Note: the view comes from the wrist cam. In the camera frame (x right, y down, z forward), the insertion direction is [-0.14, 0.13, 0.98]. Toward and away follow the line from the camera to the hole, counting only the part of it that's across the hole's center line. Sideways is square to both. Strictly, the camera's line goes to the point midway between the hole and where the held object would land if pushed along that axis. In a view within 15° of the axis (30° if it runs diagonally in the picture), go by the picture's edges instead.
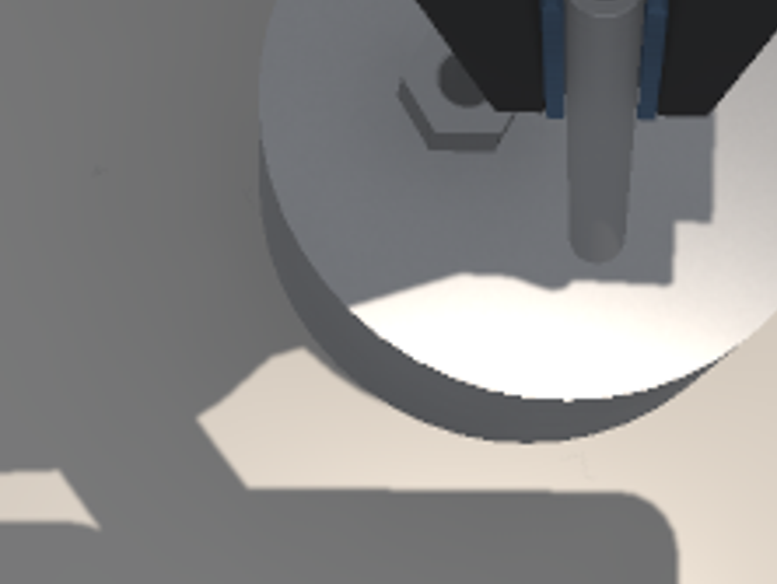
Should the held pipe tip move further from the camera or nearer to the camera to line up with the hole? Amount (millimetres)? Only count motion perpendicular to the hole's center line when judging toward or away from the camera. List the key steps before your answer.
Lower end at (597, 236), hole at (467, 77)
Gap along the axis ≈ 12.0 mm
Pushed straight in, it lands at (579, 262)
Its miss has a component of 119.1 px nearer to the camera
Scale that way ≈ 8.5 px/mm
Offset = 119.1 / 8.5 = 14.0 mm
Final answer: further, 14.0 mm

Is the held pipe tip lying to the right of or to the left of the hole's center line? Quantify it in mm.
right, 20.2 mm

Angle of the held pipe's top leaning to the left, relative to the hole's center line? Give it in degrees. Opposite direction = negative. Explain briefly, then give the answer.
Lower end at (597, 236)
50 mm back along its center line: (602, 68)
If it were straight, that would be at (698, 84)
The difference has a component of 94.1 px to the left
At about 12.23 px/mm, that's 94.1 / 12.23 = 7.7 mm
Its top leans asin(7.7 / 50) = 9° that way, so its lower end points to the right
Final answer: +9

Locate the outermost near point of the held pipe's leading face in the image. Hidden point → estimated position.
(586, 261)

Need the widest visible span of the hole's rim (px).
57 px

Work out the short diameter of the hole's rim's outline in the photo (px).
54 px

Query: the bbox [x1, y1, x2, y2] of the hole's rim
[438, 50, 495, 105]

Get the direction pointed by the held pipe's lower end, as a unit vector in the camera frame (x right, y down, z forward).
[0.02, 0.16, 0.99]

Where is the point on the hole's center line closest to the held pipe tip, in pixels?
(478, 41)
